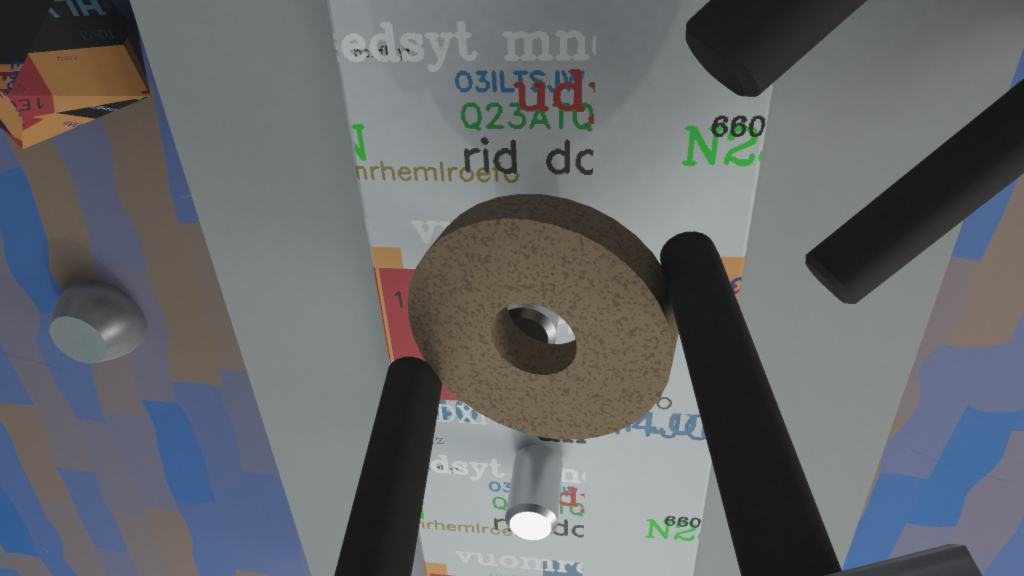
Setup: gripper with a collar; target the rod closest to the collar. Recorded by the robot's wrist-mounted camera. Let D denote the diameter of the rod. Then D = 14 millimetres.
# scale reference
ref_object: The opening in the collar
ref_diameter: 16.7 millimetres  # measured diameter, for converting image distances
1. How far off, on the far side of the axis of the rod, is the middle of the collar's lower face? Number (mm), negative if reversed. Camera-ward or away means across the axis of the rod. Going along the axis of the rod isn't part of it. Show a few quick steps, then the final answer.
Leading end at (547, 310), rod at (523, 338)
Gap along the axis ≈ 6.1 mm
Pushed straight on, it lands at (549, 293)
Its miss has a component of 49.1 px closer to the camera
Scale that way ≈ 3.92 px/mm
Offset = 49.1 / 3.92 = 12.5 mm
Answer: -12.5
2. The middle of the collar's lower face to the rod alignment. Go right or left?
left
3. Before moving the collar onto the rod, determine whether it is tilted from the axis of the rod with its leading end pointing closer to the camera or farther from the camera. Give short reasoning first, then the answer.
Leading end at (547, 310)
10 mm back along its center line: (532, 341)
If it were straight, that would be at (542, 340)
The difference has a component of 3.3 px farther from the camera
At about 4.33 px/mm, that's 3.3 / 4.33 = 0.8 mm
Its rear end leans asin(0.8 / 10) = 5° that way, so its leading end points closer to the camera
Answer: closer
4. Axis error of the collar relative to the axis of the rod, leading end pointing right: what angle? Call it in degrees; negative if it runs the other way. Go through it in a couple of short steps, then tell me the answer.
Leading end at (547, 310)
10 mm back along its center line: (532, 341)
If it were straight, that would be at (542, 340)
The difference has a component of 9.8 px left
At about 5.43 px/mm, that's 9.8 / 5.43 = 1.8 mm
Its rear end leans asin(1.8 / 10) = 10° that way, so its leading end points right
Answer: 10
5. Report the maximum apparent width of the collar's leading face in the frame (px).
260
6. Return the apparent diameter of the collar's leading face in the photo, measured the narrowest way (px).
201
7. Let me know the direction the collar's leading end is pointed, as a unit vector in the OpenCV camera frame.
[0.31, -0.55, 0.77]
